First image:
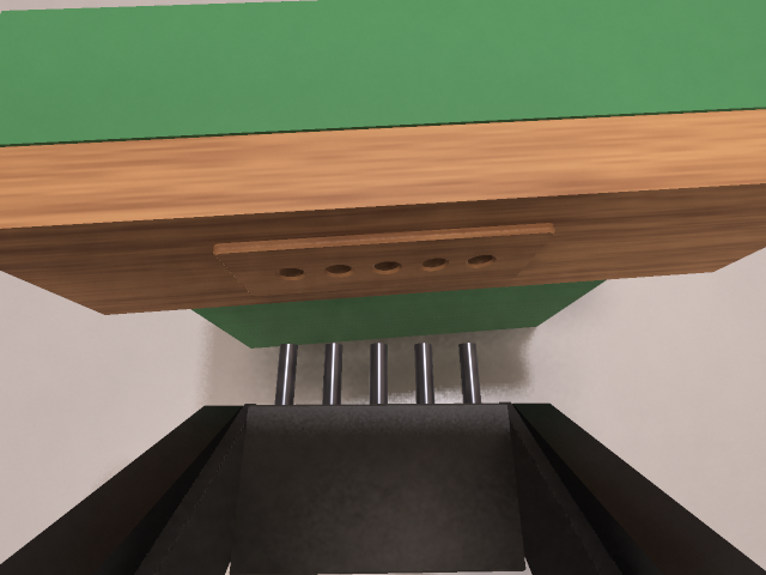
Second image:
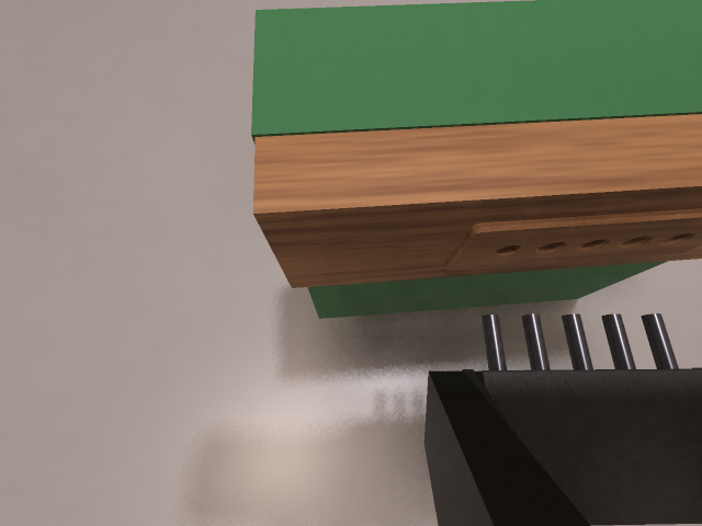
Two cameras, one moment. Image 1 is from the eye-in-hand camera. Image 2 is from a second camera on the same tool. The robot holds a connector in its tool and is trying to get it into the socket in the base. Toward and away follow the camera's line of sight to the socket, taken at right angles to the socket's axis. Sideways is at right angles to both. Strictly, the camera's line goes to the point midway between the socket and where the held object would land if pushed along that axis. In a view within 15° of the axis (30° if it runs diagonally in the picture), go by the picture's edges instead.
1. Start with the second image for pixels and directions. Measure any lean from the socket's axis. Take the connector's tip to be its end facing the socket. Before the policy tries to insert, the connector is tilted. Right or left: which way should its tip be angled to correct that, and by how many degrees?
Left, 4 degrees

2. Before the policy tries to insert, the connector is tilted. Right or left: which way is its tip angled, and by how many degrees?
Right, 4 degrees
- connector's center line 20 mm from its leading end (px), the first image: (378, 468)
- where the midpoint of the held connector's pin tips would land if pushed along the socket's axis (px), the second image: (554, 263)
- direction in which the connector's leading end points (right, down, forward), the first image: [-0.01, -0.94, 0.35]
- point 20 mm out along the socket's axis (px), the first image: (397, 390)
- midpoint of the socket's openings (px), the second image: (593, 245)
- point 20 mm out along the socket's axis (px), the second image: (634, 357)
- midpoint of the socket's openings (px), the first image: (386, 268)
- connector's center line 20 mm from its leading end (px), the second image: (596, 428)
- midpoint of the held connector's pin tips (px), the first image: (378, 344)
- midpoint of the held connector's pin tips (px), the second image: (570, 315)
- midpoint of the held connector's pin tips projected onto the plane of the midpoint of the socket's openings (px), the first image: (374, 288)

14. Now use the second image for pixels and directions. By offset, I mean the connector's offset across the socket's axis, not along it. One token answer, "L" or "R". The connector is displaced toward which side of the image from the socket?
L

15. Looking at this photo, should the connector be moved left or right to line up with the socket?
It should be moved right.

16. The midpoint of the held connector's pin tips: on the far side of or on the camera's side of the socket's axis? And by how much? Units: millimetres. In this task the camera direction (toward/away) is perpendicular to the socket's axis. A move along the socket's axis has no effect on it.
5.8 mm to the far side
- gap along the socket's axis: 11.0 mm

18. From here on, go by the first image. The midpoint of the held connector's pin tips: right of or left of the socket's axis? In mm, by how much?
2.5 mm left
